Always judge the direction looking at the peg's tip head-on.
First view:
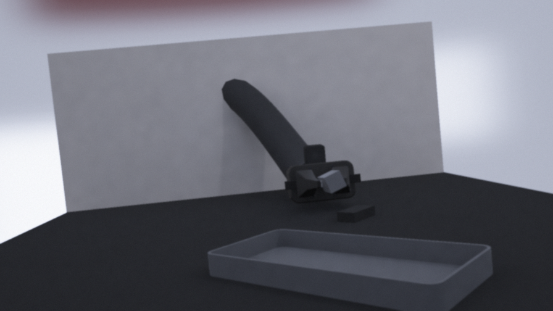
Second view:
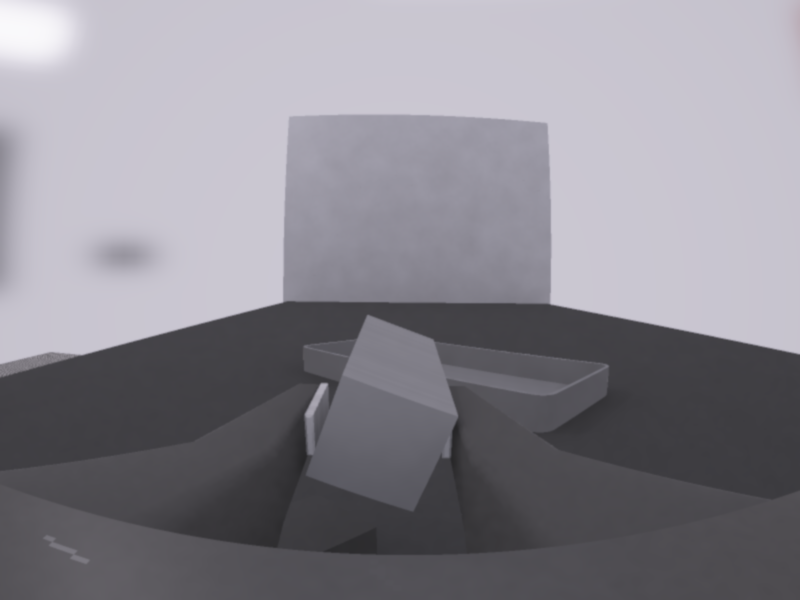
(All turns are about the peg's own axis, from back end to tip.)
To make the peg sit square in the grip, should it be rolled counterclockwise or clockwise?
Clockwise
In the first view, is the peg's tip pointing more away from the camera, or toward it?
Toward
